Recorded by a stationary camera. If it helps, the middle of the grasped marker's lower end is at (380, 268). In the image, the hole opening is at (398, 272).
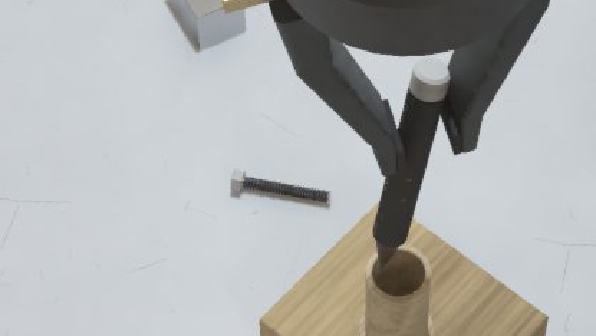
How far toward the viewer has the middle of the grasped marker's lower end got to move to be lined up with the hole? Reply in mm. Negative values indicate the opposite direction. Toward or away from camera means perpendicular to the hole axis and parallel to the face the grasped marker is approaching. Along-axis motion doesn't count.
0.6
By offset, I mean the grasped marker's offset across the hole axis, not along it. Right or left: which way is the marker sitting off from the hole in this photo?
left
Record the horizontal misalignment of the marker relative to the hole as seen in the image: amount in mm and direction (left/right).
5.8 mm left
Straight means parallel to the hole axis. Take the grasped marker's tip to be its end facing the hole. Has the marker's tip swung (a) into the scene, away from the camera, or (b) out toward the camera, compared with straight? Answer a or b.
b
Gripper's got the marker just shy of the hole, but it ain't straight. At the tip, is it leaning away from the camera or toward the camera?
Toward
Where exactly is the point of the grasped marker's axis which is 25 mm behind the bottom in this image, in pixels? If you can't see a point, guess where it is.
(394, 217)
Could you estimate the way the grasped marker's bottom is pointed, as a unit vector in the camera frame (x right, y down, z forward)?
[-0.18, 0.75, 0.64]
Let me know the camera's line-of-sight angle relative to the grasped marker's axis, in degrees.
41.4
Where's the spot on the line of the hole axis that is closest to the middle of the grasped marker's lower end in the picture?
(398, 270)
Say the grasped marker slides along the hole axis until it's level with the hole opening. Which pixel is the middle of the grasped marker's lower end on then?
(380, 269)
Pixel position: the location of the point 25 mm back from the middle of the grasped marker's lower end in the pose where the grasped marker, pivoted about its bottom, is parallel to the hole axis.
(382, 227)
